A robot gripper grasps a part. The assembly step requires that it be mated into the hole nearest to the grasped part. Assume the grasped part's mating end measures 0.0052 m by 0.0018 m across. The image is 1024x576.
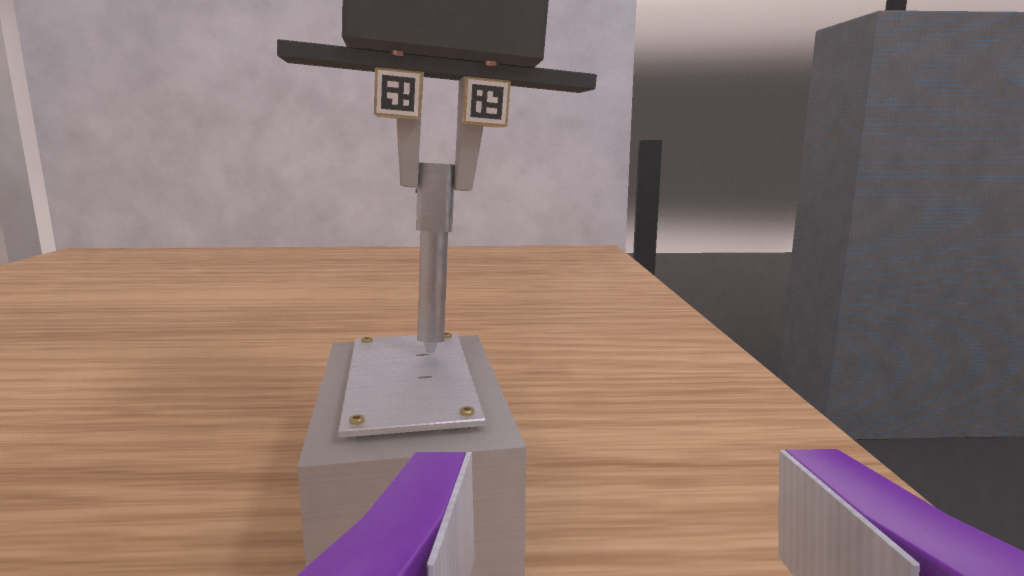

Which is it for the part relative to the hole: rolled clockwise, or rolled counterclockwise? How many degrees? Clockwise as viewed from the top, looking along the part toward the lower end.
Can't tell exactly from this view: somewhere between 41 degrees clockwise and 4 degrees clockwise. I'd look again from closer, or from another side.
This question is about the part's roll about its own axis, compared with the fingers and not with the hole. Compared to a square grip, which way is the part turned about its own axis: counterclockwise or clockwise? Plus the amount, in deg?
Hard to tell from this view: somewhere between 34 degrees clockwise and 3 degrees counterclockwise. I'd look again from closer, or from another side.
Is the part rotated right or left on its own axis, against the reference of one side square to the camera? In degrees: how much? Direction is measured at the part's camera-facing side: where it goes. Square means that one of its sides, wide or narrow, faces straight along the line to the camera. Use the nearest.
Can't tell exactly from this view: somewhere between 32 degrees left and 6 degrees right. I'd look again from closer, or from another side.
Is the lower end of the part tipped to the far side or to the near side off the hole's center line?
near side
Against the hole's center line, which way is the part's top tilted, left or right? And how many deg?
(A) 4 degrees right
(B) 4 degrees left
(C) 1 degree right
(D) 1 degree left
A
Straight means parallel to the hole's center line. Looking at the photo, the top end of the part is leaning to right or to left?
right
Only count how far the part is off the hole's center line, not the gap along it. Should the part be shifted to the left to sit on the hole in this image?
Yes
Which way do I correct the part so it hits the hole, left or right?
left
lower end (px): [430, 352]
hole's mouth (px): [421, 354]
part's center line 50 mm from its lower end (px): [434, 234]
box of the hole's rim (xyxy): [415, 353, 428, 355]
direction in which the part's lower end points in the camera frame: [-0.05, 0.99, 0.15]
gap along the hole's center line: 0.9 mm
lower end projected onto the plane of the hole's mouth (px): [430, 354]
